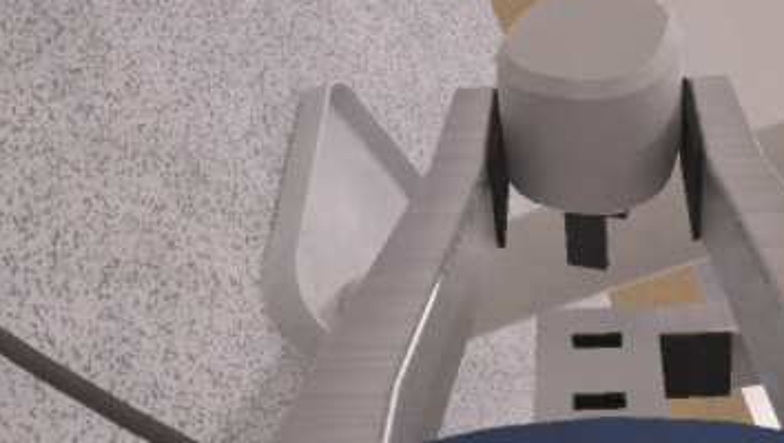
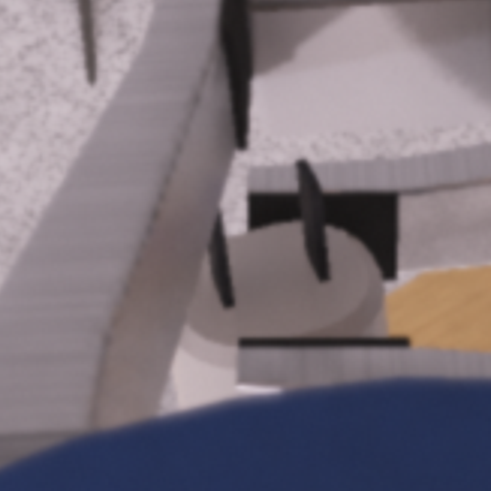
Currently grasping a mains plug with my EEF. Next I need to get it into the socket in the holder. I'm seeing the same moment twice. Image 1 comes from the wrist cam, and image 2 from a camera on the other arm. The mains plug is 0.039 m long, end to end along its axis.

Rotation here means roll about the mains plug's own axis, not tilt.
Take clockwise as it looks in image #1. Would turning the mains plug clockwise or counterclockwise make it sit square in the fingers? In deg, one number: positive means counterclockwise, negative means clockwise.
+17
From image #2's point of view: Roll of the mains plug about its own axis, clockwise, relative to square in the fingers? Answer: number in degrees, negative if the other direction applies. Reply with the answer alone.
-17
